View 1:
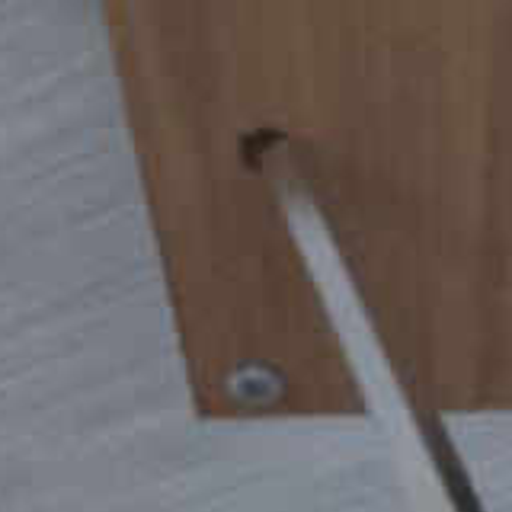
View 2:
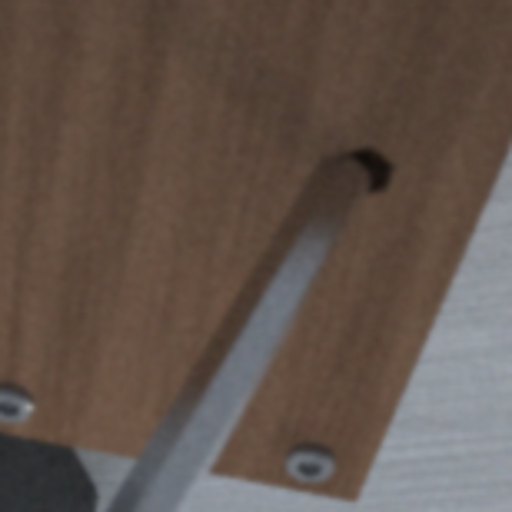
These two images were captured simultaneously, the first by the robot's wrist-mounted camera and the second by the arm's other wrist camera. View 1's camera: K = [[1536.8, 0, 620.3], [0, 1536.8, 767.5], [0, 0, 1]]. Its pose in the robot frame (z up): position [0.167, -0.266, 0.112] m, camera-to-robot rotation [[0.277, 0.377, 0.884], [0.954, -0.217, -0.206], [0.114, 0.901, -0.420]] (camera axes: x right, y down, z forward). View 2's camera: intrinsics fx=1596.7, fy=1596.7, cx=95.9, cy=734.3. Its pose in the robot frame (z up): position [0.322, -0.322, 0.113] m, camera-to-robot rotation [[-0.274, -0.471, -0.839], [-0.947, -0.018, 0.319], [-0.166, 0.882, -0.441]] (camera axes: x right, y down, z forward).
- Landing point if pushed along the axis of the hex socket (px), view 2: (345, 169)
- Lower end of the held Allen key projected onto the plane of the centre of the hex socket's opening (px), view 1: (287, 151)
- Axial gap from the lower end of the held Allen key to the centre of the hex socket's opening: 0.6 mm
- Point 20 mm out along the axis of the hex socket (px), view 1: (274, 376)
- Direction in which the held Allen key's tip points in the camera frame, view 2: [0.44, -0.79, 0.43]
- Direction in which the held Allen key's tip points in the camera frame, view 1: [-0.40, -0.84, 0.36]
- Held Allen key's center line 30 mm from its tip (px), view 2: (164, 480)
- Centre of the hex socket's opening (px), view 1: (269, 152)
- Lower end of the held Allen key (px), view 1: (287, 158)
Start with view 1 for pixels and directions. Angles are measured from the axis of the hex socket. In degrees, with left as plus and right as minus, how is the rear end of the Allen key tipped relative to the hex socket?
-17°
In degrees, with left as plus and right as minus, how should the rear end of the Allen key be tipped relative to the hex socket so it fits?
+17°
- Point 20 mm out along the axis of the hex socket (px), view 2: (334, 394)
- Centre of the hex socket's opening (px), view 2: (362, 172)
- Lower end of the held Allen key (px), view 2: (344, 176)
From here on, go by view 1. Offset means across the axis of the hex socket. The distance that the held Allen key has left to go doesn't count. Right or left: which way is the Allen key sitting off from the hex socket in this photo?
right
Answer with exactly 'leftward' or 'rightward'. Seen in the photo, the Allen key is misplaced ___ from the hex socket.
rightward
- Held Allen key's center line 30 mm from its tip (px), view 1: (437, 488)
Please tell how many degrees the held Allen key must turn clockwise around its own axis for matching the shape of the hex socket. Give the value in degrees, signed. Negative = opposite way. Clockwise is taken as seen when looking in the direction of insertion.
+4
